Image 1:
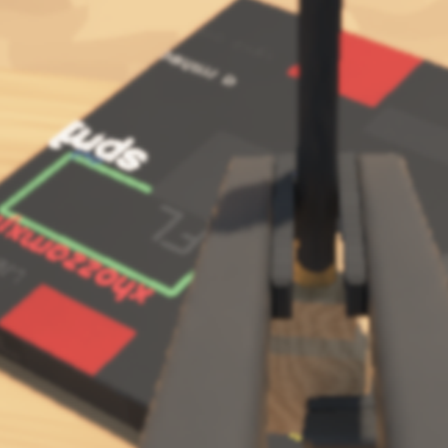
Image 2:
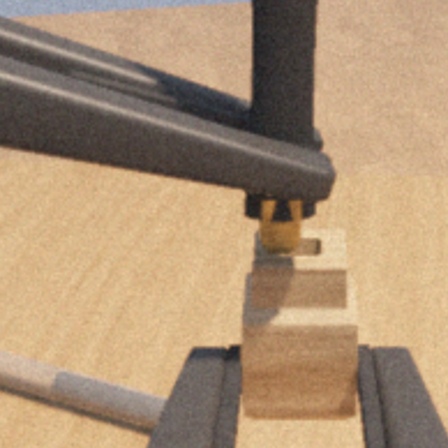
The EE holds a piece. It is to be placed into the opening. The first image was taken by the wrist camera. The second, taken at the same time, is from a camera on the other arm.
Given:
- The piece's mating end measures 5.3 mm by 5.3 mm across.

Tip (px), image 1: x=314, y=278
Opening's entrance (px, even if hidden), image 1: x=307, y=264
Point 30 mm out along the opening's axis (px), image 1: x=302, y=60
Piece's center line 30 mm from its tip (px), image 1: x=319, y=69
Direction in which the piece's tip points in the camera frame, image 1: [-0.01, 0.80, 0.60]
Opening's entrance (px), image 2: x=299, y=246
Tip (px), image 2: x=278, y=248
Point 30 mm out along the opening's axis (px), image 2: x=299, y=27
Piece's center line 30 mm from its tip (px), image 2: x=284, y=29
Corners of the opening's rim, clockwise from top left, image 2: x=277, y=237, x=321, y=237, x=322, y=255, x=277, y=255
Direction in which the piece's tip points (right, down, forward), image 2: [-0.03, 0.88, 0.48]
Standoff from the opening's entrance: 0 mm
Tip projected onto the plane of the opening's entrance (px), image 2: x=278, y=250
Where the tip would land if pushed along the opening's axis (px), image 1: x=315, y=280

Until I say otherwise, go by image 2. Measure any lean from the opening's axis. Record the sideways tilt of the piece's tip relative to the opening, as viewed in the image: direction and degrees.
Left, 1.7°

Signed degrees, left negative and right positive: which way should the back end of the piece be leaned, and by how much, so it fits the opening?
-1.7°

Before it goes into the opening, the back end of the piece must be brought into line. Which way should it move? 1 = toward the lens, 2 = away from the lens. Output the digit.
2

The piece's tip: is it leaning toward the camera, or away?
away

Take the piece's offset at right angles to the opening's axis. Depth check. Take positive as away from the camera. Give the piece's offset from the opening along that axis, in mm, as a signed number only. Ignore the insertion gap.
-1

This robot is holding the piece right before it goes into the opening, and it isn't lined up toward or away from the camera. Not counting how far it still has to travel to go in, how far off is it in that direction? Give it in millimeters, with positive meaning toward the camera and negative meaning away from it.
+1 mm

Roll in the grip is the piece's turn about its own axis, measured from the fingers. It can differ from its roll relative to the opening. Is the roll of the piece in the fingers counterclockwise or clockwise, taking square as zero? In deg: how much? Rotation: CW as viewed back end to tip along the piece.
0.0°

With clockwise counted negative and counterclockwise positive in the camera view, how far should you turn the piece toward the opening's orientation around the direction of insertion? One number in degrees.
-6.7°

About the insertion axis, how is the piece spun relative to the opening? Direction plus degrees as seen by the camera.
CCW 6.7°
